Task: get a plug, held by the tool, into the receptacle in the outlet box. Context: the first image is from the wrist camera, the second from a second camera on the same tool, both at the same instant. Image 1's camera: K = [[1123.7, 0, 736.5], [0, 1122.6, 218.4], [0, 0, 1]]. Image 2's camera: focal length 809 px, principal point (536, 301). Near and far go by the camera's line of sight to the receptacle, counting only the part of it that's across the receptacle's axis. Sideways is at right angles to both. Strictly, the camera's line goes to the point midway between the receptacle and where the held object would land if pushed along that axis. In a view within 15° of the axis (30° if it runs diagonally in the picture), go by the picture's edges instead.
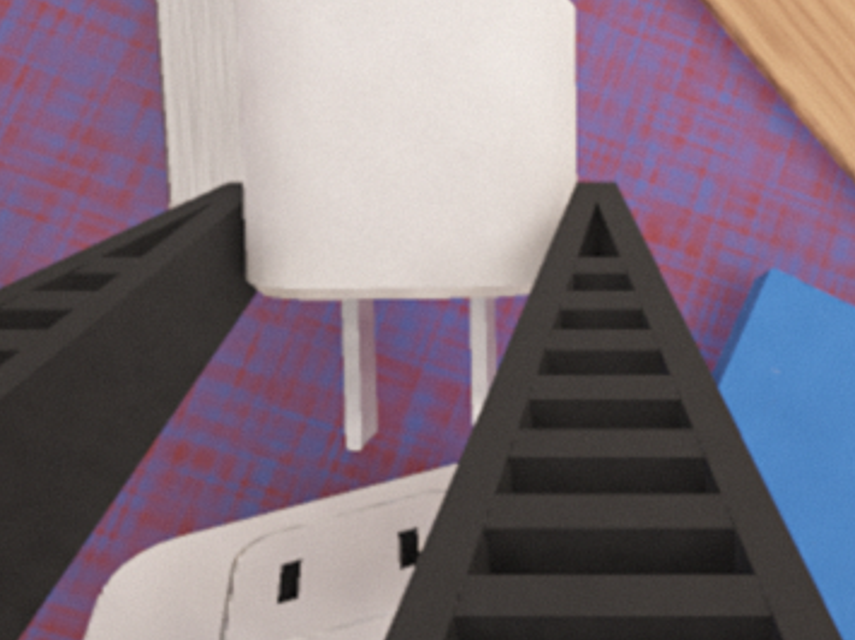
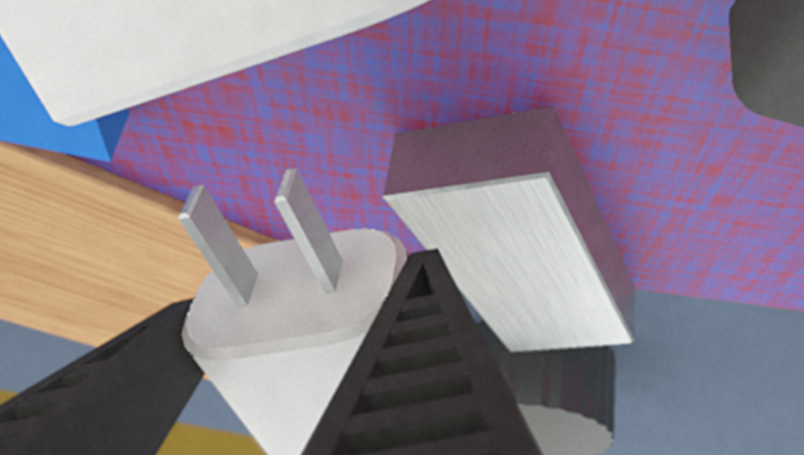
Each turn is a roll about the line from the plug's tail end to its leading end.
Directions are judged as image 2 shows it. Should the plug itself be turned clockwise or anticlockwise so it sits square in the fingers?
Anticlockwise
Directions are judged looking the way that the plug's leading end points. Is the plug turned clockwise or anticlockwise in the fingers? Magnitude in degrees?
Anticlockwise, 4°
